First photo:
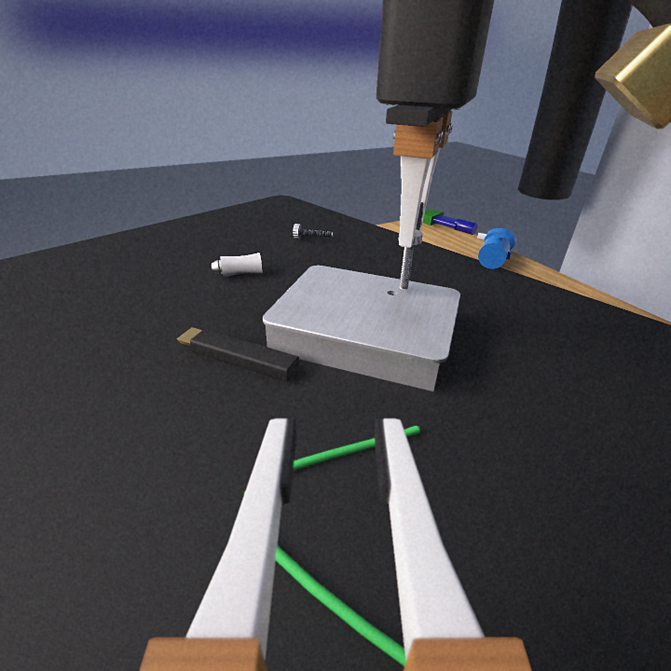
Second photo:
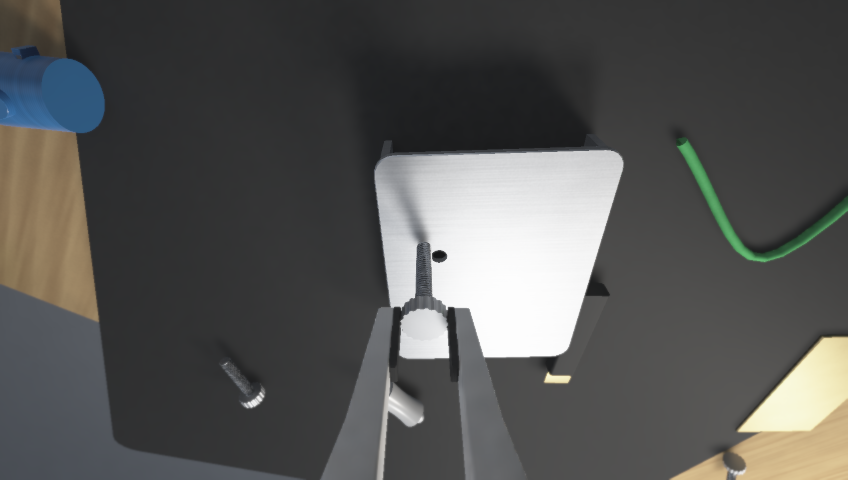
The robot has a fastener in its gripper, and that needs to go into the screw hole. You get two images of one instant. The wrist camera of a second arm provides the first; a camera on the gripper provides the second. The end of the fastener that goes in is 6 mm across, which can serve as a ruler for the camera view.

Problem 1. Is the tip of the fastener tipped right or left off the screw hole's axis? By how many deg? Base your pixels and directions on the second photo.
0°
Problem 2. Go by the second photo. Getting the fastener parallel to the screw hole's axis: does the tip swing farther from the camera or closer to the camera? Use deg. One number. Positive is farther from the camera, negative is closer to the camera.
0
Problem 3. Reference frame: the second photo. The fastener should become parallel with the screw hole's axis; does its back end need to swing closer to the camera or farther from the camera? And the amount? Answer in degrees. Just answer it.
0°
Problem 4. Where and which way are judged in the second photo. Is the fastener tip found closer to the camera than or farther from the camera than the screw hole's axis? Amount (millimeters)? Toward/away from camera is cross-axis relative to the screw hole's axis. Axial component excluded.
closer, 6.4 mm
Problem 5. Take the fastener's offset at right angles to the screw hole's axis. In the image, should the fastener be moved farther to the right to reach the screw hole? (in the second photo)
Yes
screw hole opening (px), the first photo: (392, 292)
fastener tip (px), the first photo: (403, 287)
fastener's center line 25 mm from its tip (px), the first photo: (408, 252)
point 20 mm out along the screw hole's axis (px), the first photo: (395, 265)
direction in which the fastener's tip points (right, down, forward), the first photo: [-0.03, 0.82, 0.57]
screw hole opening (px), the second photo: (439, 256)
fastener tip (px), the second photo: (424, 247)
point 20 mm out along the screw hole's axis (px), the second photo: (441, 292)
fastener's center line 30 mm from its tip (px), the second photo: (424, 305)
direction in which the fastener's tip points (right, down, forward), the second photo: [0.00, -0.58, 0.82]
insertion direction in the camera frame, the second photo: [0.00, -0.58, 0.82]
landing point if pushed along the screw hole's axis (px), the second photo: (424, 244)
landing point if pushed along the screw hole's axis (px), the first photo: (403, 290)
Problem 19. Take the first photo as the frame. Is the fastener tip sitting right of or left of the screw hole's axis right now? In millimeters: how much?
right, 7.2 mm
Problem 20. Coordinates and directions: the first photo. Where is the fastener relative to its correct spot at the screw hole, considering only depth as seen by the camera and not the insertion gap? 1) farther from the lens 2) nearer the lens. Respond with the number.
1
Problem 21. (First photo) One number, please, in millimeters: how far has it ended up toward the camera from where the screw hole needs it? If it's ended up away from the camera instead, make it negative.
-4.7 mm
